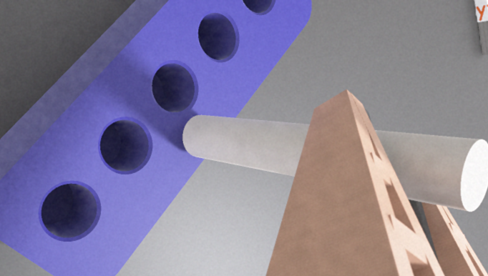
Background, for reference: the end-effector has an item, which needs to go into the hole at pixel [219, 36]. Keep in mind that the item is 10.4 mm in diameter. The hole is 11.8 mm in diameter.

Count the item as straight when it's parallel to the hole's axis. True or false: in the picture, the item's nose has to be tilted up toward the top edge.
False

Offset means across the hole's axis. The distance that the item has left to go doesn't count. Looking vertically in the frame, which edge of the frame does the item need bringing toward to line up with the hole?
The top edge

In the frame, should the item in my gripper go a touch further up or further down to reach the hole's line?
up

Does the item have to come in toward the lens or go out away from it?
out

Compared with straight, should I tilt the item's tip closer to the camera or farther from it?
Farther from the camera.

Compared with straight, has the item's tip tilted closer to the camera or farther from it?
Closer to the camera.
